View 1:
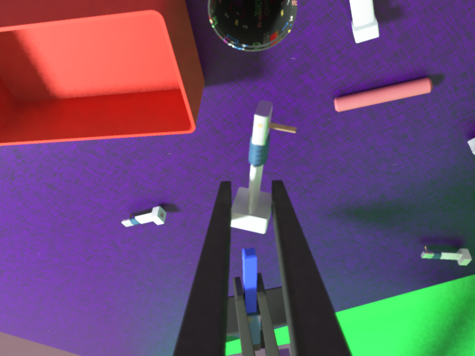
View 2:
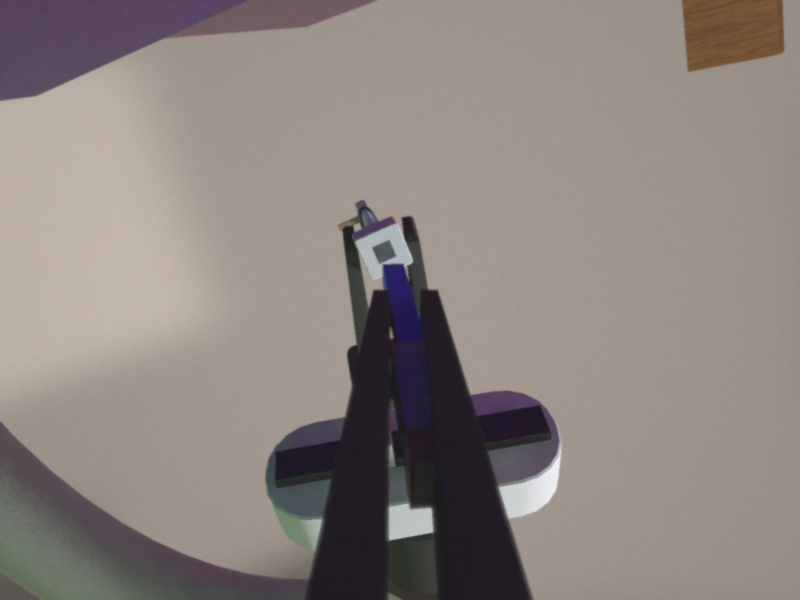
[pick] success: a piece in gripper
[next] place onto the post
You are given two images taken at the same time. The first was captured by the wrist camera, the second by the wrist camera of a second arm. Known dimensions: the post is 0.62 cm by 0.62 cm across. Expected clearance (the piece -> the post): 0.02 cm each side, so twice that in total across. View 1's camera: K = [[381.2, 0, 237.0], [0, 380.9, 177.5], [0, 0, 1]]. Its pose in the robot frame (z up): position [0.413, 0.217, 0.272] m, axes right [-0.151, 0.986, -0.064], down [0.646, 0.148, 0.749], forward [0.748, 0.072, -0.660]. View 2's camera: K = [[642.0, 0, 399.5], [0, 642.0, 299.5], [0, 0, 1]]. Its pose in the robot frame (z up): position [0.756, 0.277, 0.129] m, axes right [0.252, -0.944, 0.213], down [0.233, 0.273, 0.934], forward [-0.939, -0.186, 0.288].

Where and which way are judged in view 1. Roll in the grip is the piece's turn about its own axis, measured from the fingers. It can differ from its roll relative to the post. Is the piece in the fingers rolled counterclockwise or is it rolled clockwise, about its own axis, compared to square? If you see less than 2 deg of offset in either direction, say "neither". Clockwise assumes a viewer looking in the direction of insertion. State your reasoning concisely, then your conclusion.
Across its leading end, its midline runs from (233, 213) to (268, 220)
Square in the fingers, that would run from (233, 216) to (268, 217)
So it's rolled about 14° clockwise
So: Clockwise
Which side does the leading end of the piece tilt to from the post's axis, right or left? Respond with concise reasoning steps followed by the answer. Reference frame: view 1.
Leading end at (251, 217)
50 mm back along its center line: (262, 120)
If it were straight, that would be at (250, 116)
The difference has a component of 12.0 px right
At about 2.85 px/mm, that's 12.0 / 2.85 = 4.2 mm
Its rear end leans asin(4.2 / 50) = 5° that way, so its leading end points left
So: Left
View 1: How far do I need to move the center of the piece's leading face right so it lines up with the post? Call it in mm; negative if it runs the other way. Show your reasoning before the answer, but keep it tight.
Leading end at (251, 217), post at (249, 252)
Gap along the axis ≈ 29.0 mm
Pushed straight on, it lands at (251, 259)
Its miss has a component of 1.8 px right
Scale that way ≈ 2.04 px/mm
Offset = 1.8 / 2.04 = 0.9 mm
So: -0.9
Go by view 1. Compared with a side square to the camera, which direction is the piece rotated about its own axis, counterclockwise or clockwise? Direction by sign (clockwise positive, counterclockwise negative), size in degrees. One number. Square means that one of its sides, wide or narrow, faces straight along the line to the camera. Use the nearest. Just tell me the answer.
7
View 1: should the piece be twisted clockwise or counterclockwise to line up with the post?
counterclockwise
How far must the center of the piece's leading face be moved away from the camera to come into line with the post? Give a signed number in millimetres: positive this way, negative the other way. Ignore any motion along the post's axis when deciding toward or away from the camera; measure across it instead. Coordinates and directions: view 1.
4.7
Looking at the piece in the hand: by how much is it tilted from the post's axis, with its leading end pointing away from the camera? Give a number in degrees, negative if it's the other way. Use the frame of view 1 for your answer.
3
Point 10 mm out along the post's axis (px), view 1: (249, 238)
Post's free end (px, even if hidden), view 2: (392, 272)
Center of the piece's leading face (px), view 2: (384, 251)
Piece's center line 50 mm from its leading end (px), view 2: (365, 215)
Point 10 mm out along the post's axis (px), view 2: (389, 259)
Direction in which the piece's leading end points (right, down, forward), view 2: [0.18, 0.37, -0.91]
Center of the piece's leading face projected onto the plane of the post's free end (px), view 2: (392, 287)
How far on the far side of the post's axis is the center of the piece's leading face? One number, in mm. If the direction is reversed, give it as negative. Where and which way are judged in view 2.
4.6
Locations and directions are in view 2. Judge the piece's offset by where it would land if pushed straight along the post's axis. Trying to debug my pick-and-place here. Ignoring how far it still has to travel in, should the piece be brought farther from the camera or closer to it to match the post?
Closer
